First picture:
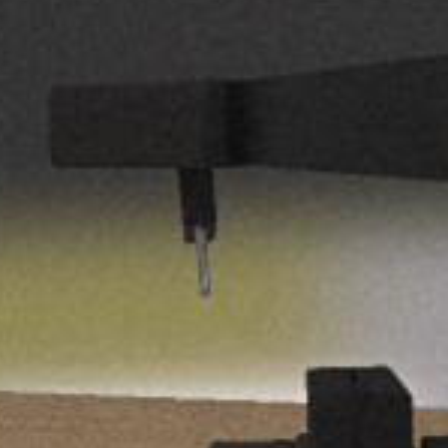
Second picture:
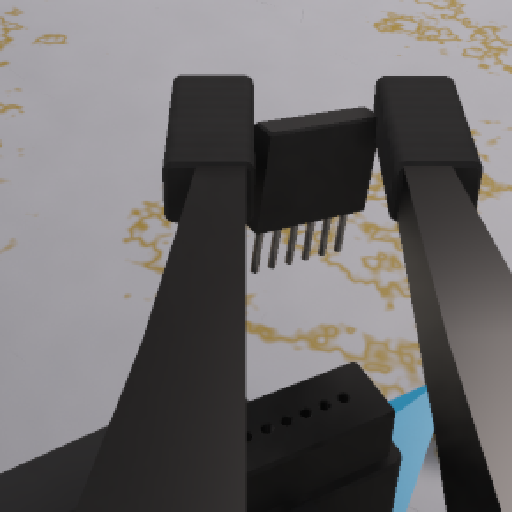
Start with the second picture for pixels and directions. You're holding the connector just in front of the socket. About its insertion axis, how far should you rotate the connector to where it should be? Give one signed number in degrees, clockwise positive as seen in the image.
+4°
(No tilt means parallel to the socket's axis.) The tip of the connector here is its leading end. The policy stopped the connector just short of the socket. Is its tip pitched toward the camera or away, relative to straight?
Its tip is pitched toward the camera.
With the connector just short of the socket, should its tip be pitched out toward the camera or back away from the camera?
Back away from the camera
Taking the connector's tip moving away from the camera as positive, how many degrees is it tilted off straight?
-7°
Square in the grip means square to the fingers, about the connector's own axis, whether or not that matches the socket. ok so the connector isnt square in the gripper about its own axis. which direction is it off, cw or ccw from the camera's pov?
ccw
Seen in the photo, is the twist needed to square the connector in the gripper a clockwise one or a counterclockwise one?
It's a clockwise twist.
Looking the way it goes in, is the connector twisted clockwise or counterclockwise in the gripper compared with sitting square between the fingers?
It's twisted counterclockwise in the gripper.
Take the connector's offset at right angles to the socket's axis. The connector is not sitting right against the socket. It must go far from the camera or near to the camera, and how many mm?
Near to the camera, by 17.0 mm.
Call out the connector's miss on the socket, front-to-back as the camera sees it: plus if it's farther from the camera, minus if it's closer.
+17.0 mm
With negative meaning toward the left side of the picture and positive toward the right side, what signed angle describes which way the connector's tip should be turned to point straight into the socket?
+4°
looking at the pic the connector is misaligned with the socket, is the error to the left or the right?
to the left
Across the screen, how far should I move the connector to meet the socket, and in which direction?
1.6 mm to the right
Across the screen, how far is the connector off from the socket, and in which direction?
1.6 mm to the left
